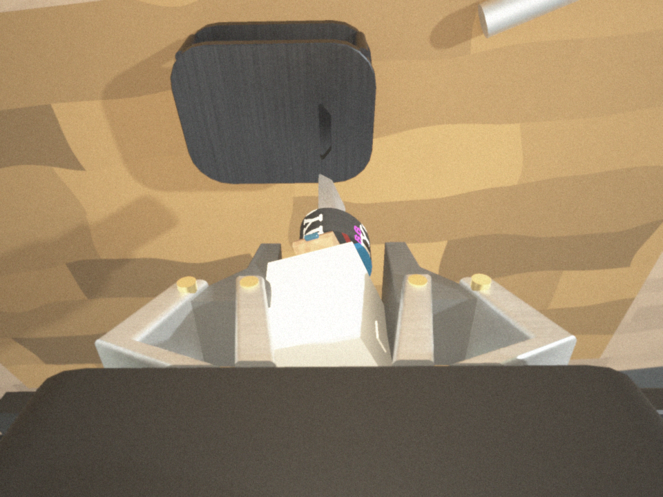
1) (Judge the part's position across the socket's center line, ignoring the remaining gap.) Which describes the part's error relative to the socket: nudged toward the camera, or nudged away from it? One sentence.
It's nudged away from the camera.

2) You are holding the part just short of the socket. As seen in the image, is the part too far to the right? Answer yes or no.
Yes

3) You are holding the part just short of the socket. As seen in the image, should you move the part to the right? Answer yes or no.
No

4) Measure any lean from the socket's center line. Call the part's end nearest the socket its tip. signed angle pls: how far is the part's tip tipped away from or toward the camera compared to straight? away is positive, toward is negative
-5.6°

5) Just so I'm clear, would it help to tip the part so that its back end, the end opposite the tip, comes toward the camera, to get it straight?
Yes

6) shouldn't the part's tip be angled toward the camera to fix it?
no

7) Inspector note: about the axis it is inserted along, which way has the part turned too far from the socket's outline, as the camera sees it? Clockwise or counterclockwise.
counterclockwise

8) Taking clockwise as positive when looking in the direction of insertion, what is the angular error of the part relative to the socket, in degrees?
-19.8°
